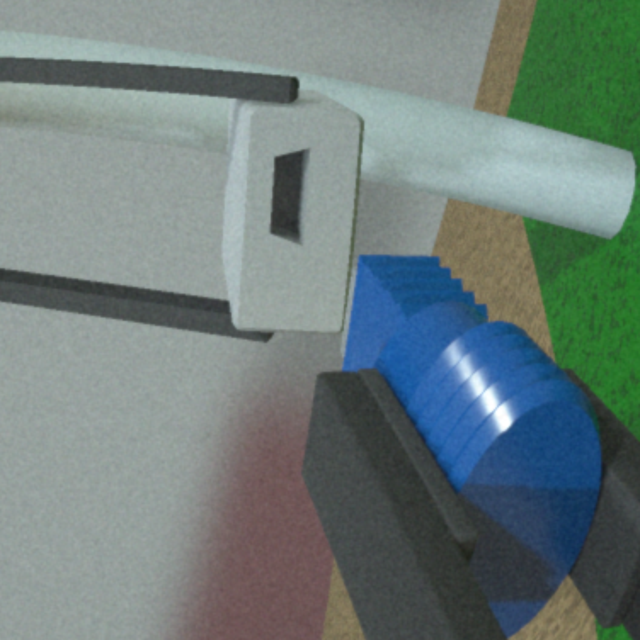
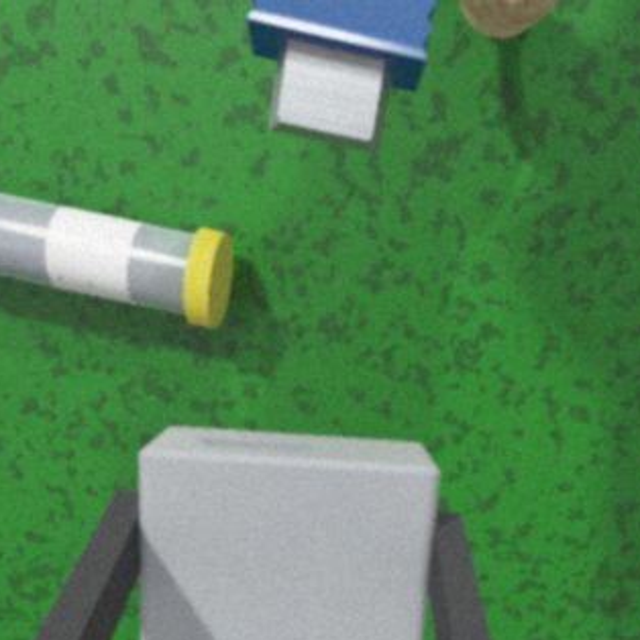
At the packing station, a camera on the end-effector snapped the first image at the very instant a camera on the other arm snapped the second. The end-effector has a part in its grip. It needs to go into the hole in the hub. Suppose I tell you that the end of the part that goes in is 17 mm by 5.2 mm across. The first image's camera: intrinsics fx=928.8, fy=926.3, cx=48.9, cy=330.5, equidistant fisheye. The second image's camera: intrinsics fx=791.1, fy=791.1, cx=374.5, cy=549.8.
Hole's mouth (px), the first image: (289, 196)
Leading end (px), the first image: (362, 309)
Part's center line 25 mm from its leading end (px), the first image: (421, 393)
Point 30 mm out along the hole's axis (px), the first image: (310, 232)
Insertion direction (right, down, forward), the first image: [0.14, -0.33, 0.93]
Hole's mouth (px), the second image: (259, 445)
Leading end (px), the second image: (324, 136)
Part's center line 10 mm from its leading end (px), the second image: (335, 64)
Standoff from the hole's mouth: 45.1 mm
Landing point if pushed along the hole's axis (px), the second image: (308, 441)
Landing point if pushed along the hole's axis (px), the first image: (319, 236)
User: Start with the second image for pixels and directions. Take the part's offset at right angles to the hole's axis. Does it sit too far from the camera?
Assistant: Yes.
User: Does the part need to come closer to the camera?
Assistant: Yes.
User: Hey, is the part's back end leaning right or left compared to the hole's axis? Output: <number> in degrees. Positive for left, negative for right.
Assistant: -6.6
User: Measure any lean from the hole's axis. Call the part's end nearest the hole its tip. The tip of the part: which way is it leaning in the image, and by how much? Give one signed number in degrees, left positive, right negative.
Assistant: 6.6°
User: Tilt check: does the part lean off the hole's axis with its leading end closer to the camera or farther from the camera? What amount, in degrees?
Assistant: 7.6° closer
